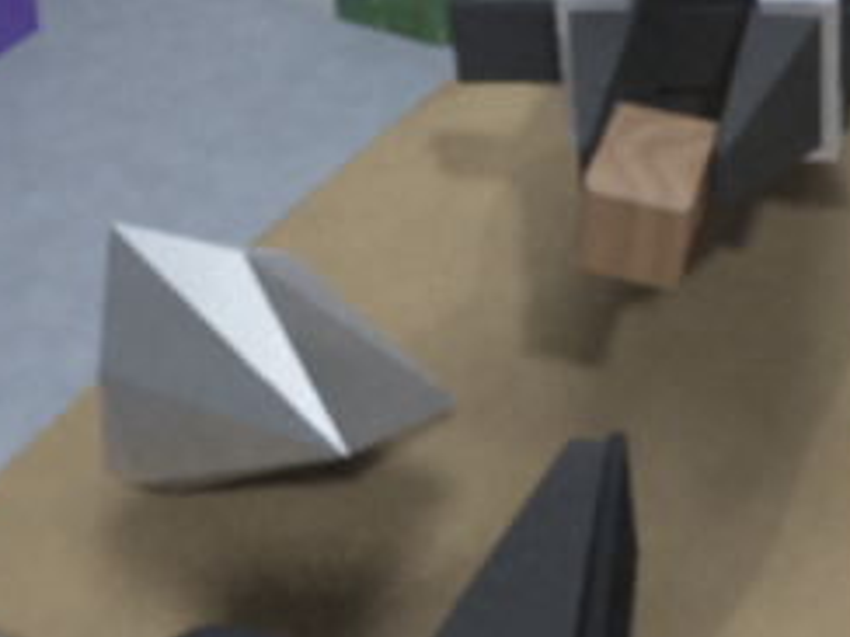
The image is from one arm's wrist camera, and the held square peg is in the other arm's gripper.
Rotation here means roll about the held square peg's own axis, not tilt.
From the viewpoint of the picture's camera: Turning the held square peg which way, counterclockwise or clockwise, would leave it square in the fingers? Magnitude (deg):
counterclockwise, 12 degrees
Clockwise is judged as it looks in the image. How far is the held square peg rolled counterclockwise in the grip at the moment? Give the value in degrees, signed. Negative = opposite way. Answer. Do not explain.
-12
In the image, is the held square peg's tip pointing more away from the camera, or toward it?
toward
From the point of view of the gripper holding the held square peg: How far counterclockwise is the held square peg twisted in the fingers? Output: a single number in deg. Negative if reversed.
12
